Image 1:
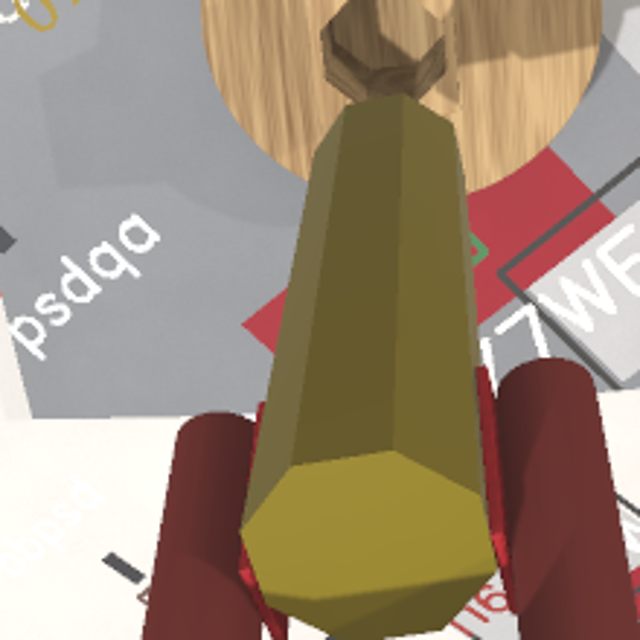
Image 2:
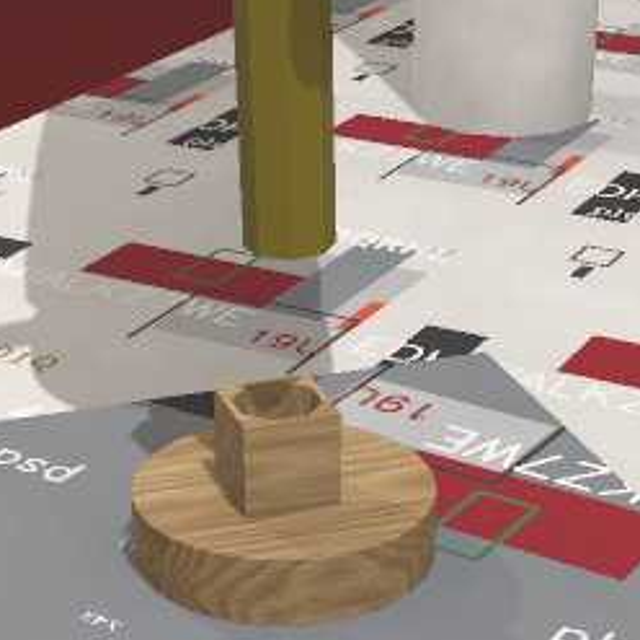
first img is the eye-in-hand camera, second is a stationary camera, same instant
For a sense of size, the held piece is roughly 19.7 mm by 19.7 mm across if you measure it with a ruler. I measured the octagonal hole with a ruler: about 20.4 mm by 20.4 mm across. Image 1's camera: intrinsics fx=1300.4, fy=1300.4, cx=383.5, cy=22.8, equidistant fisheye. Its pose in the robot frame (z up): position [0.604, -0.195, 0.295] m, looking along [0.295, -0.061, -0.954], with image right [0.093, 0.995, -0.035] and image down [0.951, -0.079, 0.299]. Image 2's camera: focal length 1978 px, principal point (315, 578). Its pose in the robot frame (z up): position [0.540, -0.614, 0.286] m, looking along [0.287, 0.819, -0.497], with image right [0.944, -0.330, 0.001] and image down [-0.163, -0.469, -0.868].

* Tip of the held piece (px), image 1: (390, 164)
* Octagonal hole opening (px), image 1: (383, 51)
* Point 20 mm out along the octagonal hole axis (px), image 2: (276, 321)
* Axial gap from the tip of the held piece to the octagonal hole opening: 37.5 mm

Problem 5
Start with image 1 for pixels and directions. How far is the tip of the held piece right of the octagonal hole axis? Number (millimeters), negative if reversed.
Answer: 2.6

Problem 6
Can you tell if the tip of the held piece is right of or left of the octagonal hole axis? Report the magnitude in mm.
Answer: Right, 2.6 mm
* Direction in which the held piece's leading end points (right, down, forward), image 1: [0.02, -0.28, 0.96]
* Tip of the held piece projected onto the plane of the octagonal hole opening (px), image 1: (397, 73)
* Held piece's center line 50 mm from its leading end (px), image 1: (380, 345)
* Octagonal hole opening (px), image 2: (276, 400)
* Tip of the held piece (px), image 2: (289, 244)
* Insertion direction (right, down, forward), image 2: [0.00, 0.87, 0.50]
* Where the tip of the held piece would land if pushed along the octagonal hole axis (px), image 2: (290, 395)
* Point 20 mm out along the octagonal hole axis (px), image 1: (378, 93)

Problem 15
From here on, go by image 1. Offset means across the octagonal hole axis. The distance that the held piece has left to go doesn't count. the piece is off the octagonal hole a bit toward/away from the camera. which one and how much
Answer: away, 3.6 mm

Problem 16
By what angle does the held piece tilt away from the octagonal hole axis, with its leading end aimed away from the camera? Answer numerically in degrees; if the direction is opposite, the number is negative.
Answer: 1

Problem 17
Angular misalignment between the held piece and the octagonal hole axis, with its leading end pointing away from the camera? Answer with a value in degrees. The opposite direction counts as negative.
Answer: 1
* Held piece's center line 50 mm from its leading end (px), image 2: (282, 22)

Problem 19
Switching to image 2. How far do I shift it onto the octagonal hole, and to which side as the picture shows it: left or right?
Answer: 3.3 mm to the left
